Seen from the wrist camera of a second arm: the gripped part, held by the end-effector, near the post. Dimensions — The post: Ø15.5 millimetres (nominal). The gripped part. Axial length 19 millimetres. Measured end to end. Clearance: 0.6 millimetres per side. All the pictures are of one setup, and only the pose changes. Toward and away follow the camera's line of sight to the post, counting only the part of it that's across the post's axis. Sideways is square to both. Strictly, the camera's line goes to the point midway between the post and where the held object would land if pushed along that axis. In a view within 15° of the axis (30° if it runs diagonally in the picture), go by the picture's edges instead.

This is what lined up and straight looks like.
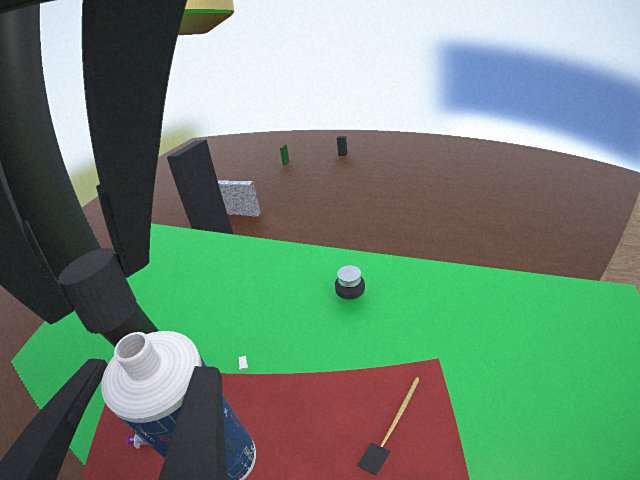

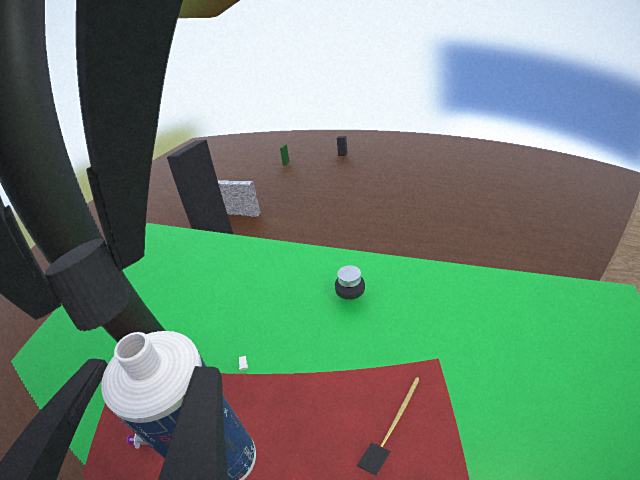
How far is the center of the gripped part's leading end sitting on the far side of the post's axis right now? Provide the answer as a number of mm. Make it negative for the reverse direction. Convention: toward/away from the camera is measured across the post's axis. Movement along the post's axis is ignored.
-7
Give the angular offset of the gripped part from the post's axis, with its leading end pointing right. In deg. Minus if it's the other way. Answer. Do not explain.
+1
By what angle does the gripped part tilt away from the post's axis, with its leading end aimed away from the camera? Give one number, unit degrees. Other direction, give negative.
-5
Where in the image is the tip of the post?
(130, 345)
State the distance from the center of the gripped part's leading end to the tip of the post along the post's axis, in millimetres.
22 mm

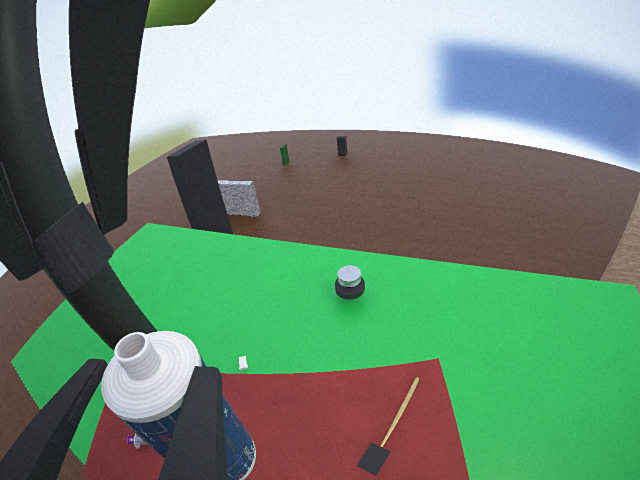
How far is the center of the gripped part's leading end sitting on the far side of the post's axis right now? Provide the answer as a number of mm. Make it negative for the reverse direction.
+2
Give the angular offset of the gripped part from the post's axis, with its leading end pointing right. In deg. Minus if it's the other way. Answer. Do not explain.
+12
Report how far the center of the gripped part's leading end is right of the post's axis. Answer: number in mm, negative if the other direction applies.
+1
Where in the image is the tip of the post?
(130, 345)
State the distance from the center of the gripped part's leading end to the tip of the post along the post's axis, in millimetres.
32 mm

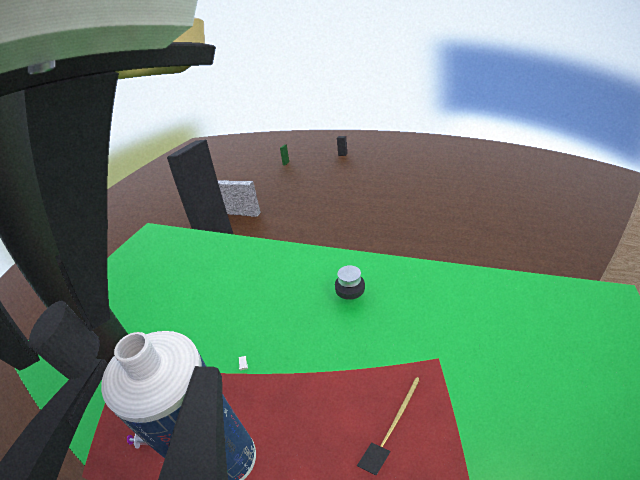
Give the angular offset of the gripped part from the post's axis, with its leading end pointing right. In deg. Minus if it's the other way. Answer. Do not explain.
+12
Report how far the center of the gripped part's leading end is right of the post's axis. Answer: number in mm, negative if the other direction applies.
-19
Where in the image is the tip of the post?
(130, 345)
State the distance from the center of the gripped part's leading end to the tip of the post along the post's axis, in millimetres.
3 mm

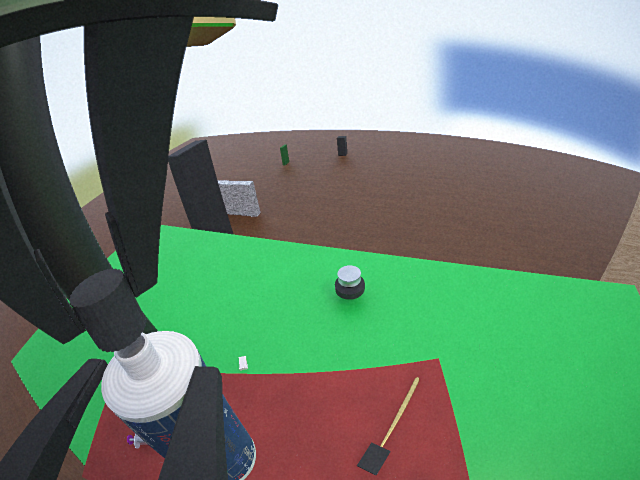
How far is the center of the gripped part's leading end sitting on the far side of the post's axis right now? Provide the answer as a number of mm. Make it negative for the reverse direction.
0
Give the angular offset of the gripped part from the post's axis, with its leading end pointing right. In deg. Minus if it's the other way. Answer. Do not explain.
0
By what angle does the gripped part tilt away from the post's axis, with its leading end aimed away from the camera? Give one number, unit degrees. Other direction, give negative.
0
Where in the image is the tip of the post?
(130, 345)
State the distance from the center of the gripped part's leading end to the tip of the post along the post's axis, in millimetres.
8 mm

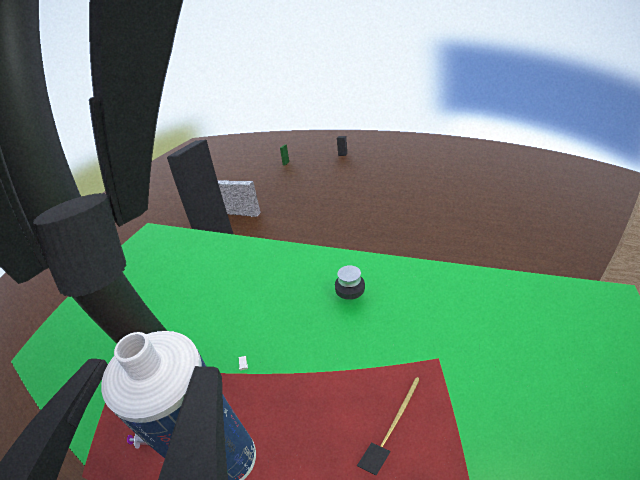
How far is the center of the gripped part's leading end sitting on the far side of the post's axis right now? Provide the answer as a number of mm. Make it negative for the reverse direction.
-15
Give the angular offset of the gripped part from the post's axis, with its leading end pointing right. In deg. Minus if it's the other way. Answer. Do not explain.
-5
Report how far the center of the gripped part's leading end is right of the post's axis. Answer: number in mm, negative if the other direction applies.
+1
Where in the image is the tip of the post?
(130, 345)
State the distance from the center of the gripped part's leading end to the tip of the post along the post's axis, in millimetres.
37 mm

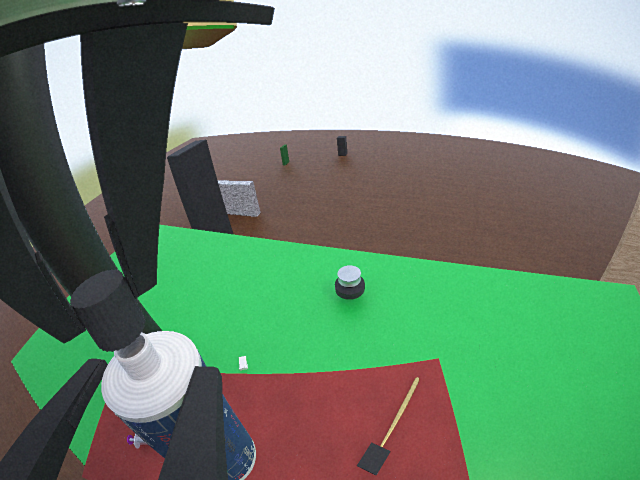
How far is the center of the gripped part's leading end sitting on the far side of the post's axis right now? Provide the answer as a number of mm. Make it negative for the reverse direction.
+2
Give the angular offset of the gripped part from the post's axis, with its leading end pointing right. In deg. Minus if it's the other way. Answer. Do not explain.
0
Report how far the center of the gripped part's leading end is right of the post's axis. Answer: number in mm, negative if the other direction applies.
0
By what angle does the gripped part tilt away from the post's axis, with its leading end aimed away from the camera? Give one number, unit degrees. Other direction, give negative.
0
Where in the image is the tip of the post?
(130, 345)
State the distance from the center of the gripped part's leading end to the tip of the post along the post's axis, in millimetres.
7 mm

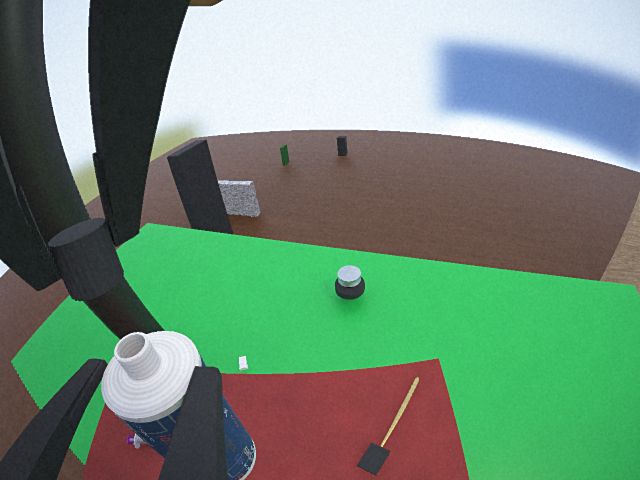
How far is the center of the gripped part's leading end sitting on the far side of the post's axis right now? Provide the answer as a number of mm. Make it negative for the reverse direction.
+4
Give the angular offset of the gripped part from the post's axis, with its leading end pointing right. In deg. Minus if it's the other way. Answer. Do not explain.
-3
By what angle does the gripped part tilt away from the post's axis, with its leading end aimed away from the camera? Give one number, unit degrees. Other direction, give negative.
0
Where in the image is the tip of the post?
(130, 345)
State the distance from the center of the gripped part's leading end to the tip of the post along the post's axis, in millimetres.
26 mm
